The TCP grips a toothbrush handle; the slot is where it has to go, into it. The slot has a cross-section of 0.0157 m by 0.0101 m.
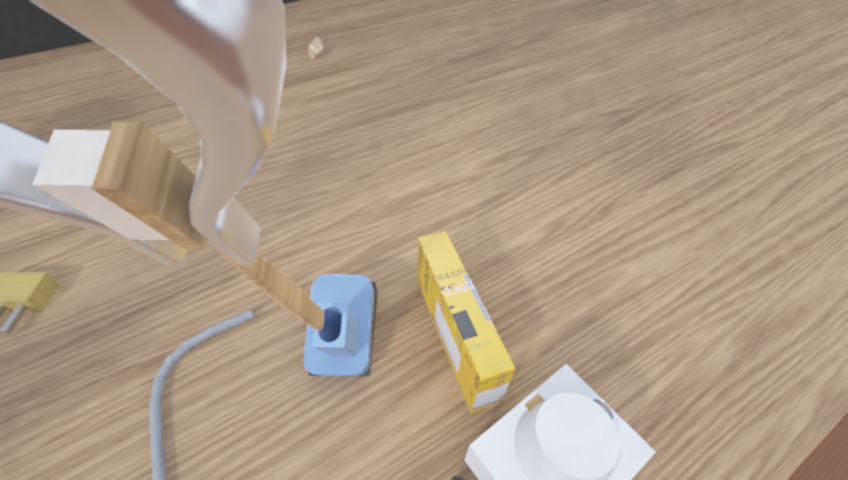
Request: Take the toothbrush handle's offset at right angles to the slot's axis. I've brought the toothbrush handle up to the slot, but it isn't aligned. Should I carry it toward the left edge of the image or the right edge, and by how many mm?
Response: The right edge, 2.9 mm

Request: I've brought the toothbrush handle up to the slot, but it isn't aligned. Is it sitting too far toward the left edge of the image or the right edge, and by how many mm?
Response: The left edge, 2.9 mm
